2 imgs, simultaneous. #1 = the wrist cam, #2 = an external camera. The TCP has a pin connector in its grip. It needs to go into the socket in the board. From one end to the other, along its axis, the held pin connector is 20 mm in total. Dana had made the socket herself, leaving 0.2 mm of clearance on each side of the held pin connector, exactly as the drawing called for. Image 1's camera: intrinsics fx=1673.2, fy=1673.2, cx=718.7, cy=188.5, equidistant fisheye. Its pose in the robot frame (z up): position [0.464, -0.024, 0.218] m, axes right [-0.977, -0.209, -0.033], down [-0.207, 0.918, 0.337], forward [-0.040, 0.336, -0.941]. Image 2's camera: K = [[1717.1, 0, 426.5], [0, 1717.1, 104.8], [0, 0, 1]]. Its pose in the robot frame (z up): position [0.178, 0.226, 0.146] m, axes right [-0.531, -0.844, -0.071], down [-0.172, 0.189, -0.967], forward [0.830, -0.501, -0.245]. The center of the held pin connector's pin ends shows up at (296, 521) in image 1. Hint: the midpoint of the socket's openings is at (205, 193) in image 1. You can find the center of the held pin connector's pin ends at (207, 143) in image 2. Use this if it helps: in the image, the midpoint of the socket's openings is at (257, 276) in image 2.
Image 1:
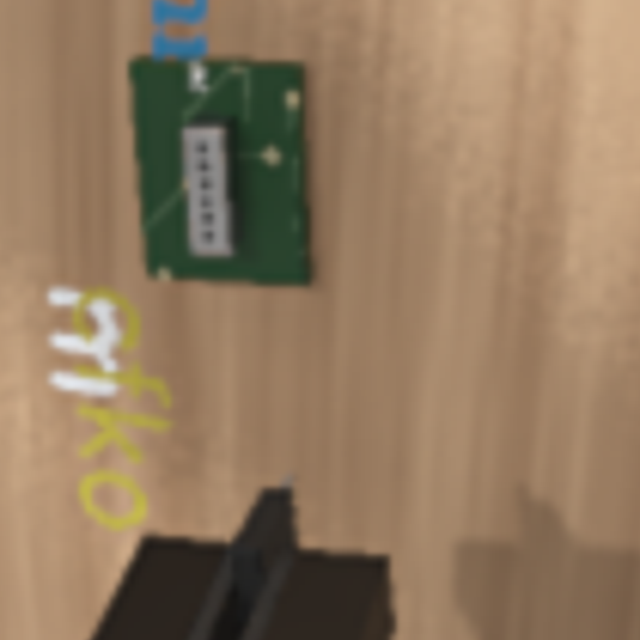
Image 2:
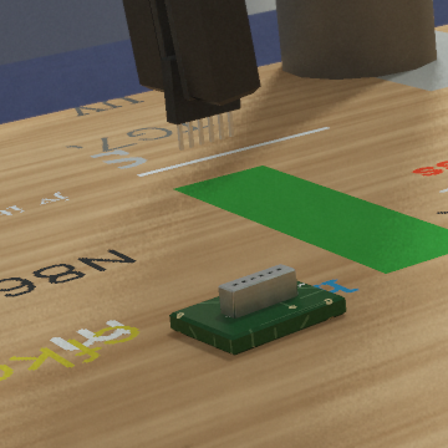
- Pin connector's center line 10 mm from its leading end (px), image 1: (274, 565)
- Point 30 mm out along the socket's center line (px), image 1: (129, 277)
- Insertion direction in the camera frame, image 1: [0.03, -0.34, 0.94]
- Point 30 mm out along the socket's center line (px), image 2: (244, 153)
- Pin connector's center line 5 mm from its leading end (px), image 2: (204, 119)
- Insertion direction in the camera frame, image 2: [0.07, 0.97, 0.25]
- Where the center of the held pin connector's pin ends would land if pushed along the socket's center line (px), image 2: (227, 331)
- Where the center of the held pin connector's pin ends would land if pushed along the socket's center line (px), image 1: (372, 368)
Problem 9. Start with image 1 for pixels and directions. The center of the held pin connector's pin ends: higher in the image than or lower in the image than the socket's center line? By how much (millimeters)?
25.8 mm lower
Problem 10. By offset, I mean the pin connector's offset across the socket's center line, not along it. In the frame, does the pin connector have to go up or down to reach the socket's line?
It has to go up in the frame.
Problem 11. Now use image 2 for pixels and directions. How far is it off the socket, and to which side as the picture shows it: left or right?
7.9 mm to the left
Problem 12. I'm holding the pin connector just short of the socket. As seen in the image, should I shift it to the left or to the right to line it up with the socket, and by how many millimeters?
To the right, 7.9 mm
